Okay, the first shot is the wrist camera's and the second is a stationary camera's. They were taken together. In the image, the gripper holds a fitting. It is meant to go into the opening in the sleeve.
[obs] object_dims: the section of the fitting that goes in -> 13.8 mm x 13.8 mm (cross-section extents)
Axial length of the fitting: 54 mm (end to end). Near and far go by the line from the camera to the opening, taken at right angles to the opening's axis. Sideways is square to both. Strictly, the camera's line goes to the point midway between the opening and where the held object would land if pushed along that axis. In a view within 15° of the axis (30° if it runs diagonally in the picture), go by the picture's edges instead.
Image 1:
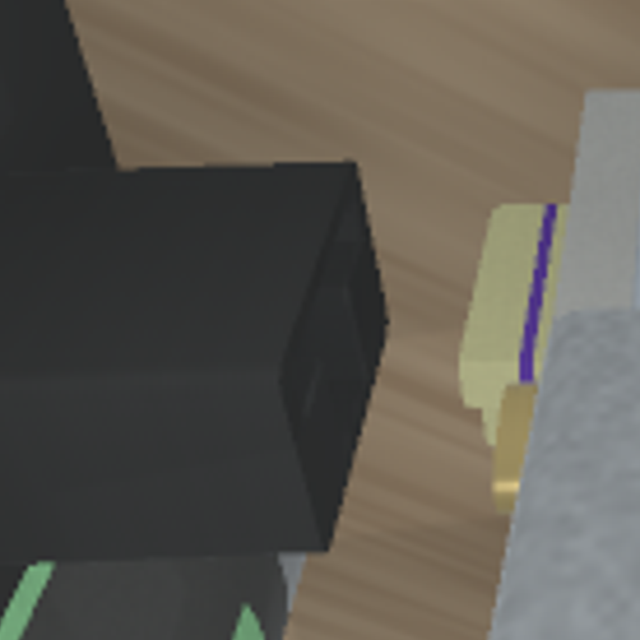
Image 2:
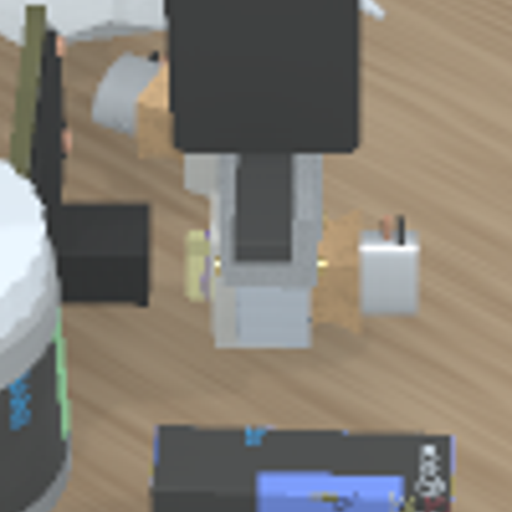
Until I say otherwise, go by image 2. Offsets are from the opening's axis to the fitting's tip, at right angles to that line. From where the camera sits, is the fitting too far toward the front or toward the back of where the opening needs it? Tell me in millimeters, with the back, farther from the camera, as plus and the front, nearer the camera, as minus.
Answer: -0.8 mm
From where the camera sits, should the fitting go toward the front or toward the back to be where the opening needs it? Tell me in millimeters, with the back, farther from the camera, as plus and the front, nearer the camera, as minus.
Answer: +0.8 mm
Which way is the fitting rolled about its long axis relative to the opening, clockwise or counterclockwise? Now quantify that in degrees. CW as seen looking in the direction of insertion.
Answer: clockwise, 1.9°
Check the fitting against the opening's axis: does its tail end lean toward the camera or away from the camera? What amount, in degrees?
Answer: toward, 1.1°
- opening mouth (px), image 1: (341, 346)
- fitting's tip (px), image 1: (484, 347)
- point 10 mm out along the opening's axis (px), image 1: (485, 341)
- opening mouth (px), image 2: (149, 254)
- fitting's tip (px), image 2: (187, 270)
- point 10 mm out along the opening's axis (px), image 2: (191, 254)
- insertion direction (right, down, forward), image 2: [-1.00, -0.01, 0.03]
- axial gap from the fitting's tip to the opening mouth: 9.2 mm
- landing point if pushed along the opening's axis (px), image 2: (149, 270)
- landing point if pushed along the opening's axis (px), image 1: (356, 352)
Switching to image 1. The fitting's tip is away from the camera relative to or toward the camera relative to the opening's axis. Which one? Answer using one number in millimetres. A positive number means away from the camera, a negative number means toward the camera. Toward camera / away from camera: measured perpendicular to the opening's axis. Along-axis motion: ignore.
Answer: 3.8
